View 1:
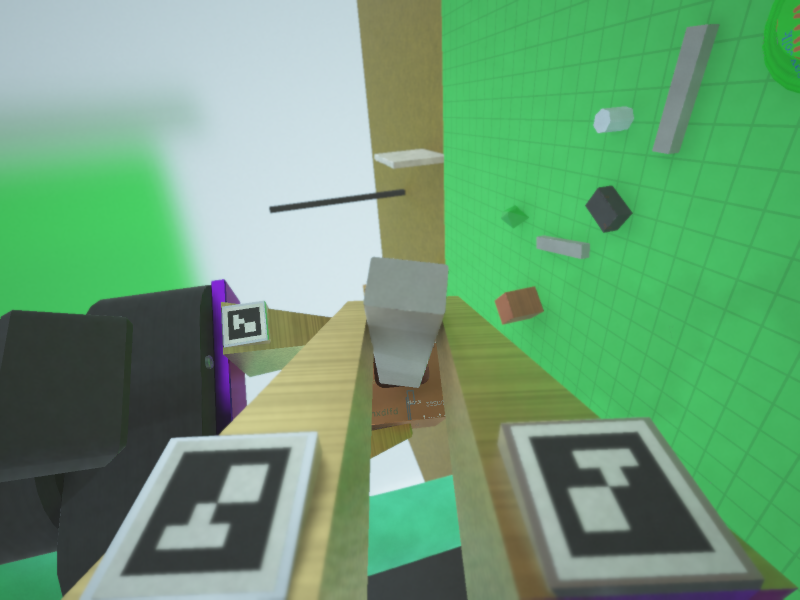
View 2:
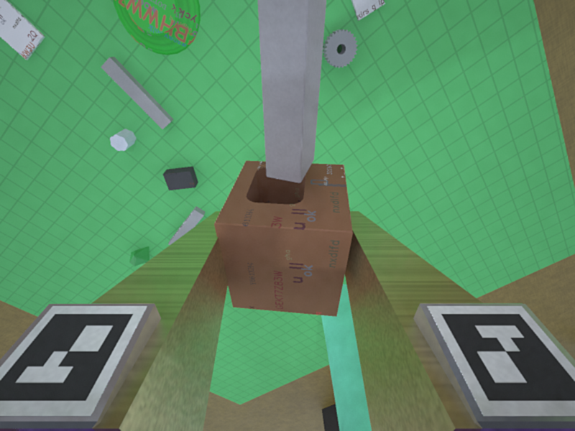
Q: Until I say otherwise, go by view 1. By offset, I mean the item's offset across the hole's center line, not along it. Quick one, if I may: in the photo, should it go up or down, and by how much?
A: Up, 4 mm
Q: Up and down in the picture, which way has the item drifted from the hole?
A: Down
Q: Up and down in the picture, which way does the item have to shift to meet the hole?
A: Up
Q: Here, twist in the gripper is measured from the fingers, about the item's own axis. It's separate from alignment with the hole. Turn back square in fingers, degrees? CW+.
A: -9°
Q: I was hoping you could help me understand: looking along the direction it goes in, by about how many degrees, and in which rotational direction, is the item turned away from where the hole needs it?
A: 13° clockwise
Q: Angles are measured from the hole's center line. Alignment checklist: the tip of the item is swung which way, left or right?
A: right
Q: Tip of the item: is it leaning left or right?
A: Right.
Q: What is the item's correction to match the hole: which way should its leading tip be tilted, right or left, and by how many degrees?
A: Left, 2 degrees
